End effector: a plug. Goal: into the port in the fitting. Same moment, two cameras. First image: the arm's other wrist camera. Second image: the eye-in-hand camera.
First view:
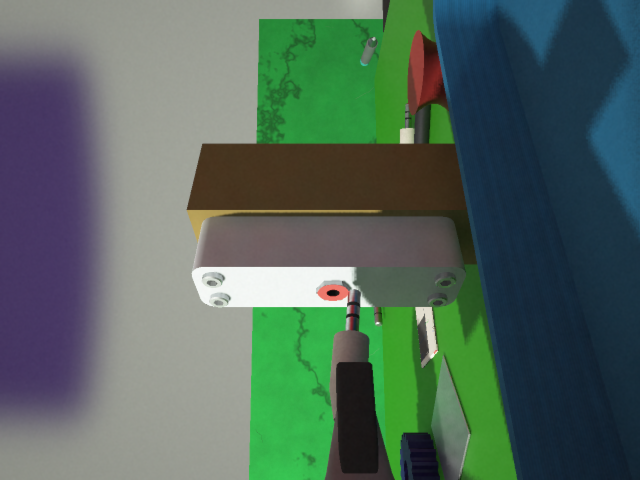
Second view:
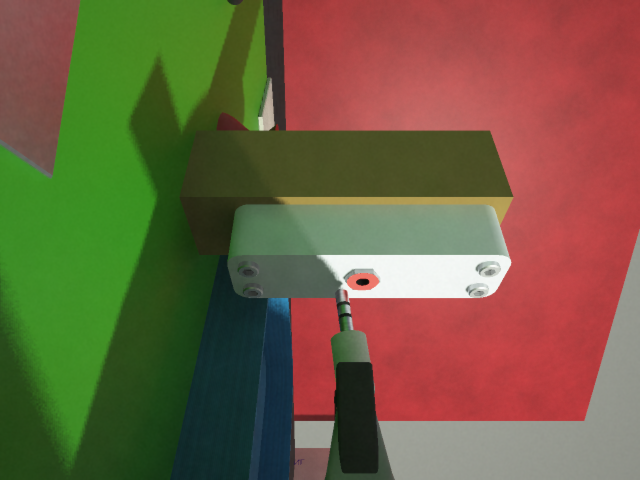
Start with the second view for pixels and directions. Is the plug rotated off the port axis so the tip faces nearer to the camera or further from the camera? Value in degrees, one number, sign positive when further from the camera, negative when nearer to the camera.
-0.8
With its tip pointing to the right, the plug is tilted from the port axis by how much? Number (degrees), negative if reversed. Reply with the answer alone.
-5.7
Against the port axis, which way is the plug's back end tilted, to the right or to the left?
right
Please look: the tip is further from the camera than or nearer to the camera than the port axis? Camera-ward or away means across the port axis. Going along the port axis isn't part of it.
further
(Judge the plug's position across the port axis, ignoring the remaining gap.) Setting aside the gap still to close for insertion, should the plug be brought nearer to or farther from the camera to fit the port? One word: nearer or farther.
nearer
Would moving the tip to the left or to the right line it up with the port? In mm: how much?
right, 5.9 mm
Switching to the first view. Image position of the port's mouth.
[333, 292]
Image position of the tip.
[354, 291]
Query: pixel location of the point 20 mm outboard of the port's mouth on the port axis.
[334, 361]
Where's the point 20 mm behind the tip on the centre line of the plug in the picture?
[350, 361]
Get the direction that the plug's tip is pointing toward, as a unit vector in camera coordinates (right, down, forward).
[0.10, -0.78, 0.62]
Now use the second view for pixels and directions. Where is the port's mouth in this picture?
[362, 281]
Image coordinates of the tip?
[341, 291]
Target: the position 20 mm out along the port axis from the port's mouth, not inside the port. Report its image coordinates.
[367, 351]
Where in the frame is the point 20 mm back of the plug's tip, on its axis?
[351, 360]
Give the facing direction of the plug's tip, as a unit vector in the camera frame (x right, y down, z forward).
[-0.10, -0.79, 0.61]
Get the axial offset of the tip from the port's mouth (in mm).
1.2 mm
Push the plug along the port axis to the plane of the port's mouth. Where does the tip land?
[341, 287]
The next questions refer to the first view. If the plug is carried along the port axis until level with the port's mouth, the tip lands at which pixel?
[354, 287]
